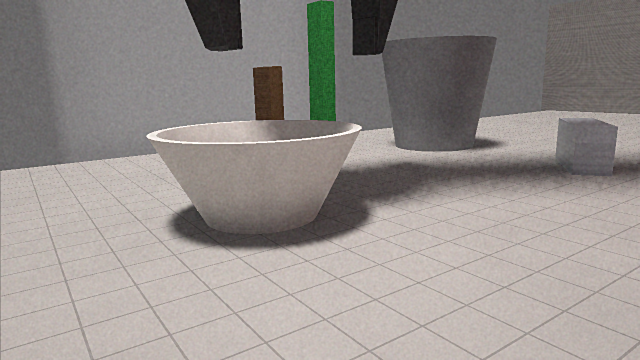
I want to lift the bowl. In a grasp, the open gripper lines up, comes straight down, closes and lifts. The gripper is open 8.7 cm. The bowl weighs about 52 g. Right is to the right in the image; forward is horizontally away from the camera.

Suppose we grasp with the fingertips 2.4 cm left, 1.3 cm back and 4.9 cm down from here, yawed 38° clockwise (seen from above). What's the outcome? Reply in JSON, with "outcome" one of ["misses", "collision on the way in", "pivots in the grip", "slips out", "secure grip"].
{"outcome": "secure grip"}
